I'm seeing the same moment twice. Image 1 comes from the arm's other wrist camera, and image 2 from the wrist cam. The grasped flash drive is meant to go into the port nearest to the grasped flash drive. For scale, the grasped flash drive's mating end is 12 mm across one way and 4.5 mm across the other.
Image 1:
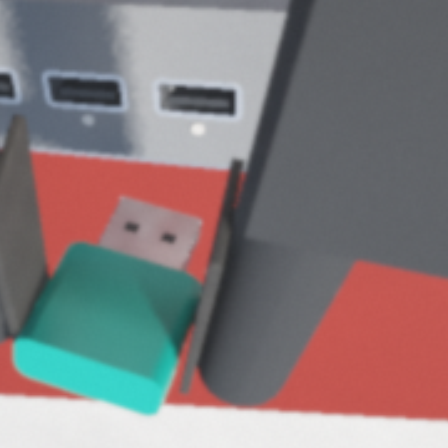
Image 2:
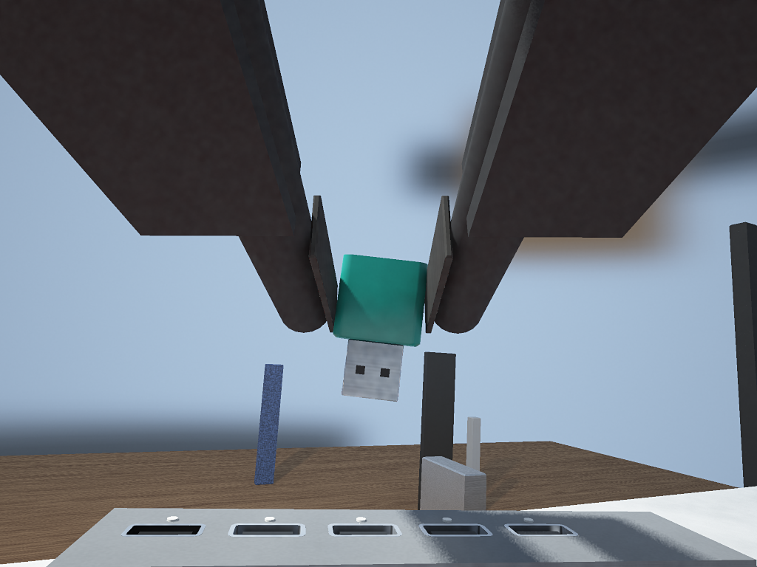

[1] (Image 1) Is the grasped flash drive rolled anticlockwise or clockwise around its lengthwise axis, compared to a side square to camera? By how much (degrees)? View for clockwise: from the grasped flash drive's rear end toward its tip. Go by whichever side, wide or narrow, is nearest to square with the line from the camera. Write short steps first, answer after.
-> Across its tip, its midline runs from x=120, y=206 to x=201, y=229
Square to the camera, that would run from x=122, y=200 to x=198, y=235
So it's rolled about 12° anticlockwise
Answer: Anticlockwise, 12°

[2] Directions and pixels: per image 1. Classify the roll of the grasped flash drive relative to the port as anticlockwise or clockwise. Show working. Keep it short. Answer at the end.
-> Across its tip, its midline runs from x=120, y=206 to x=201, y=229
Matched to the port, that would run from x=121, y=211 to x=201, y=224
So it's rolled about 10° clockwise
Answer: Clockwise

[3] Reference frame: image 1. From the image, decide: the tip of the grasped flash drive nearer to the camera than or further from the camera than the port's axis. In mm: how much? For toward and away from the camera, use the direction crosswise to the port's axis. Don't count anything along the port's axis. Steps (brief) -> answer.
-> Image 1: tip at x=160, y=218, port at x=197, y=99
Image 2: tip at x=369, y=397, port at x=364, y=530
Let g be the gap along the axis, d the offset away from image 1's camera, and s the offset to the right in image 1
s ≈ 1.0 mm
In image 1 it looks 17.1 mm out along the axis: 0.58 g + 0.82 d - 0.01 s = 17.1
In image 2 it looks 25.3 mm out along the axis: 0.95 g + 0.32 d + 0.05 s = 25.3
Solving: g = 25.7 mm, d = 2.7 mm
Answer: Further, 2.7 mm

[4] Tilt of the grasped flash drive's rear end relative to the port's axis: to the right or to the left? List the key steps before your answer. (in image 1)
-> Tip at x=160, y=218
30 mm back along its center line: x=86, y=377
If it were straight, that would be at x=100, y=381
The difference has a component of 14.5 px to the left
At about 8.39 px/mm, that's 14.5 / 8.39 = 1.7 mm
Its rear end leans asin(1.7 / 30) = 3° that way, so its tip points to the right
Answer: Left
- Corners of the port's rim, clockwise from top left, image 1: x=157, y=83, x=237, y=88, x=236, y=116, x=159, y=110
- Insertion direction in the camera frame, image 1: [0.28, -0.71, 0.65]
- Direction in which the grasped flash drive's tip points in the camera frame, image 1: [0.33, -0.69, 0.64]
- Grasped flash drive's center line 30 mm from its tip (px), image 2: x=385, y=261
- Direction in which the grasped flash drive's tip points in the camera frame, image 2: [-0.12, 0.98, -0.15]
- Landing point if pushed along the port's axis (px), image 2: x=362, y=524
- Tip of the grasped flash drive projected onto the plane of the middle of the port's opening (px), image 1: x=198, y=115
